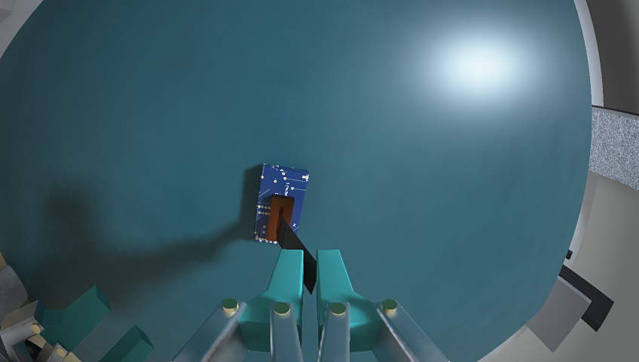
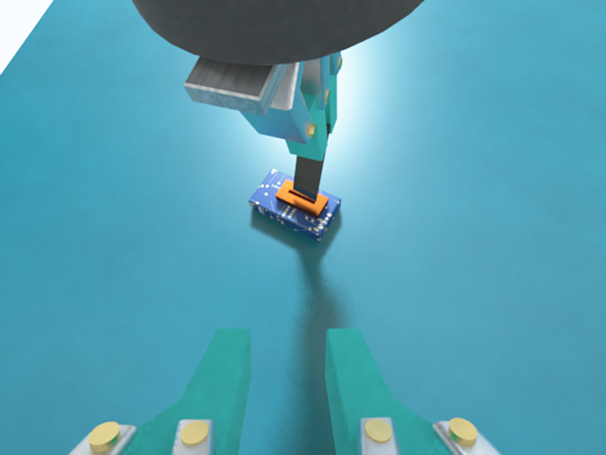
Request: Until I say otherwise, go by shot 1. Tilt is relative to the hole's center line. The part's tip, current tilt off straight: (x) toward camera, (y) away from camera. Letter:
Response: x

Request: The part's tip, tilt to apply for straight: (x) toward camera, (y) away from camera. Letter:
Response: y

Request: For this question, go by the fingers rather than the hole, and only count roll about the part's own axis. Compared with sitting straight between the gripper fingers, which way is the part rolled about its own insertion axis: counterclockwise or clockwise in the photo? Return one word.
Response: clockwise

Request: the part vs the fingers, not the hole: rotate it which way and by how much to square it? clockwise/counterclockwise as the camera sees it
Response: counterclockwise, 14°

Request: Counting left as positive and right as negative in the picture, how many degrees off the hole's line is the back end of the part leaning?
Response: -18°

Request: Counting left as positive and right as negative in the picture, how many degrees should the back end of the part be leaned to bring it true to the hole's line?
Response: 18°

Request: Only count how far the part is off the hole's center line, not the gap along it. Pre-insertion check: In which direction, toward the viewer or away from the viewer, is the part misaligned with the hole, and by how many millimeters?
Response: Away from the viewer, 2.1 mm
